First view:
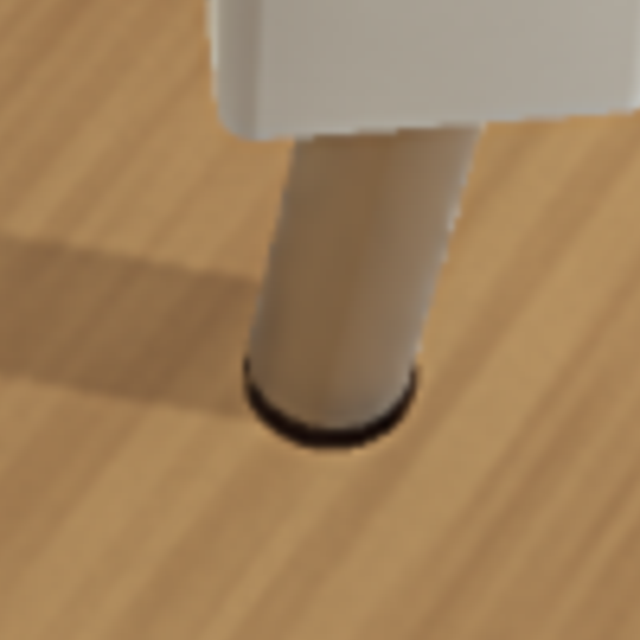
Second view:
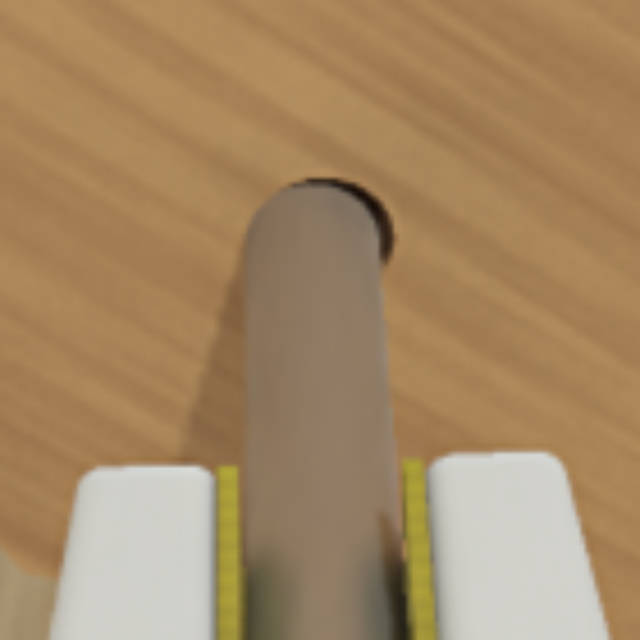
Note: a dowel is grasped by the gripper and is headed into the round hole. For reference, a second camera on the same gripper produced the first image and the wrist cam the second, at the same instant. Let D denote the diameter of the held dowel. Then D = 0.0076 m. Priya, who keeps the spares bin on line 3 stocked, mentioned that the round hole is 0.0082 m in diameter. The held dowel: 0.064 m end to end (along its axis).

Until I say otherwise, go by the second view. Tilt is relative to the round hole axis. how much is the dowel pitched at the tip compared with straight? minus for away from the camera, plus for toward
-6.3°
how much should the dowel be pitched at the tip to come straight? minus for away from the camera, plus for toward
+6.3°
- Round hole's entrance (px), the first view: [330, 375]
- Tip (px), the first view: [329, 356]
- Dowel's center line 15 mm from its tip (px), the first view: [377, 172]
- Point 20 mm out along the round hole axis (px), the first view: [345, 126]
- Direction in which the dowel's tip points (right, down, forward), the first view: [-0.14, 0.61, 0.78]
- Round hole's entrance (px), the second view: [322, 239]
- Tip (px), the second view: [311, 245]
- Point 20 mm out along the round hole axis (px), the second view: [331, 448]
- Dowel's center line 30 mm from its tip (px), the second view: [321, 521]
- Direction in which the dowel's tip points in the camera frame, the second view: [-0.01, -0.55, 0.84]
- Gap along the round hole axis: 0.6 mm
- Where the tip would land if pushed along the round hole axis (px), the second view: [311, 240]
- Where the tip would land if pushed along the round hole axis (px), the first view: [328, 363]
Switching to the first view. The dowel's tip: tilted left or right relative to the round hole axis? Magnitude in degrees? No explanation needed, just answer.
Left, 6.2°
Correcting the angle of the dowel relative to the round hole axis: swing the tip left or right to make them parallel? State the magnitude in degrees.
Right, 6.2°
